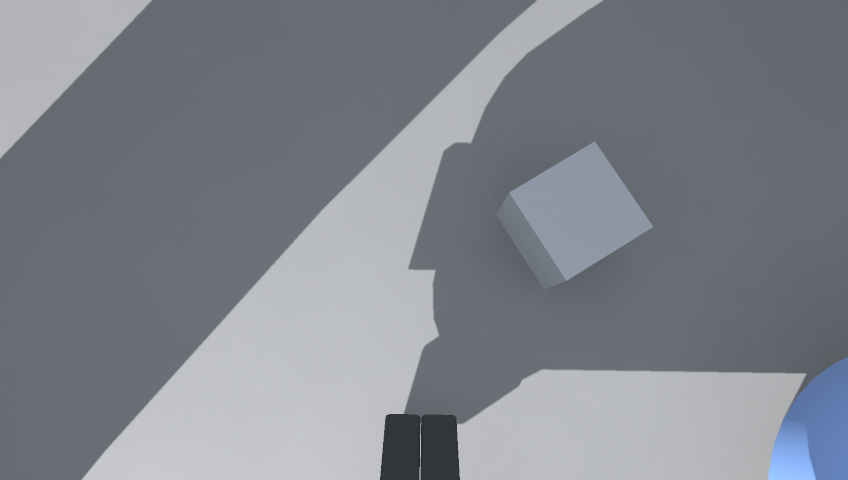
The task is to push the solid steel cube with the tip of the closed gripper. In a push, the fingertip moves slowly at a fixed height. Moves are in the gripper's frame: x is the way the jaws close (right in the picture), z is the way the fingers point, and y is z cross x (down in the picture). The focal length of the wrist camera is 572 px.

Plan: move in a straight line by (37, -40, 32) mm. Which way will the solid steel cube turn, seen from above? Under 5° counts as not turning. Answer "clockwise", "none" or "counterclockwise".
counterclockwise
